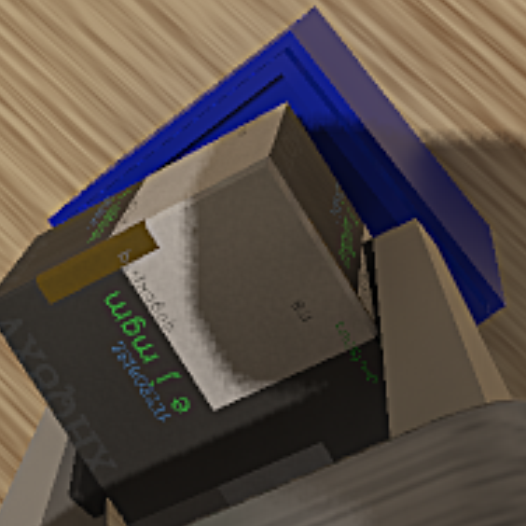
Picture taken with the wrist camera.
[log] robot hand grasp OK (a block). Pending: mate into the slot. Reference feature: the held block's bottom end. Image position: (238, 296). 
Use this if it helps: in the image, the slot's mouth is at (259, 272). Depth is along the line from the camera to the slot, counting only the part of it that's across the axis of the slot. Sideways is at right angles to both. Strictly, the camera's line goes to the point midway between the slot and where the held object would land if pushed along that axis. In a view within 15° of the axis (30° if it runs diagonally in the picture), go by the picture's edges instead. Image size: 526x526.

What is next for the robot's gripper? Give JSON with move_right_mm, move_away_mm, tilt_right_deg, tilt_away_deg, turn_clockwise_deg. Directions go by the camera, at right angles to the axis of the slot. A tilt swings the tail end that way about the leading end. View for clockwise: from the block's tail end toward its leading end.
{"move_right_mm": 1.5, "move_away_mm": 0.1, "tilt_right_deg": -4, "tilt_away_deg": -7, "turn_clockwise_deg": -8}
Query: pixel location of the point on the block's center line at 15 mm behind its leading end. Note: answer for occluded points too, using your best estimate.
(220, 355)
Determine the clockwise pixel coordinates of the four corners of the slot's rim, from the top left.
(69, 236), (281, 73), (467, 312), (238, 467)
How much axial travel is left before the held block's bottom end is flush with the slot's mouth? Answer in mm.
11.4 mm
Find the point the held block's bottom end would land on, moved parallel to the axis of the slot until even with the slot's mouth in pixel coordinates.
(251, 268)
